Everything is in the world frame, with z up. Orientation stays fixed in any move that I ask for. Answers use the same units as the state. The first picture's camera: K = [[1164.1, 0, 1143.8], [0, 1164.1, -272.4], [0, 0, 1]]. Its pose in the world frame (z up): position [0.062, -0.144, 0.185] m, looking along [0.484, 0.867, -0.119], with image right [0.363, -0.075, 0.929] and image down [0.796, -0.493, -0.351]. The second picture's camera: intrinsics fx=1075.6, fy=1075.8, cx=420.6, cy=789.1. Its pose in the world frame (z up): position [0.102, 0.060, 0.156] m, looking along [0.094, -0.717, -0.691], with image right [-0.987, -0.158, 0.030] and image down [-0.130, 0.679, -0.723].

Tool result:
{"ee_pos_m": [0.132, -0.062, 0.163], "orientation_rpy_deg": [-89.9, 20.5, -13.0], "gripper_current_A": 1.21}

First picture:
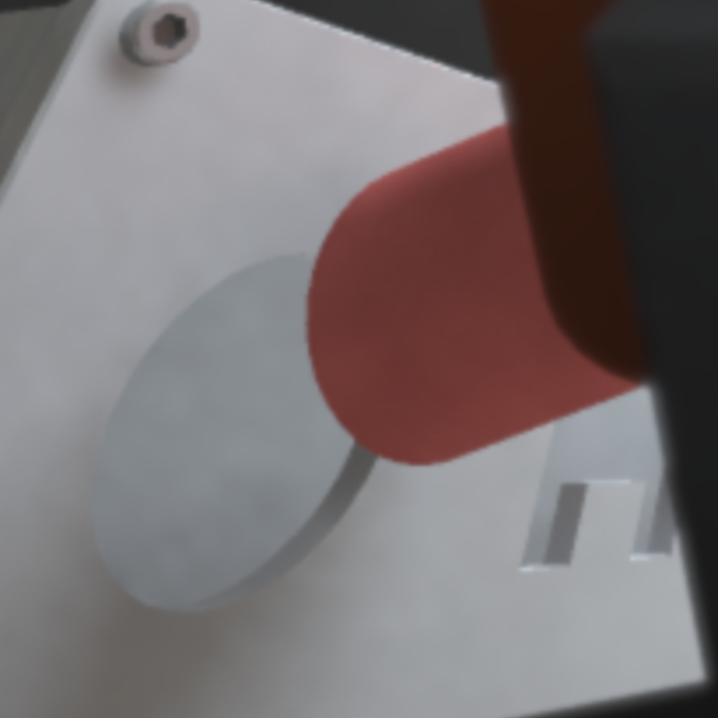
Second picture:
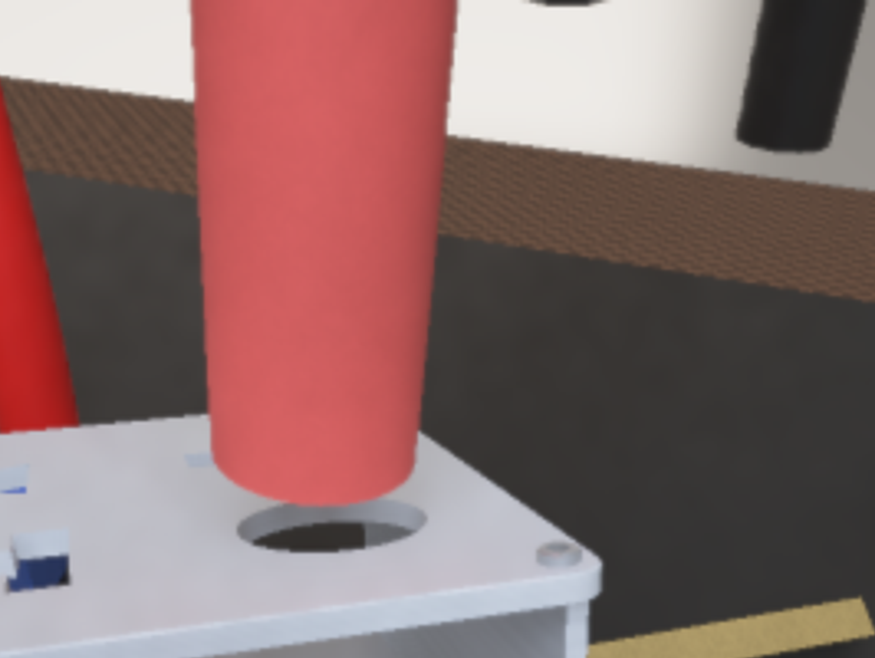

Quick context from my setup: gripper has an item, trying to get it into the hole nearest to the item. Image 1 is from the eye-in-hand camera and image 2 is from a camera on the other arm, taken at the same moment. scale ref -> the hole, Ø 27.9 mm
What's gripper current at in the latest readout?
1.21 A
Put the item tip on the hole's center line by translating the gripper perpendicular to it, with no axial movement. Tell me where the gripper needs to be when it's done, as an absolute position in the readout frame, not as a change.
[0.133, -0.072, 0.161]
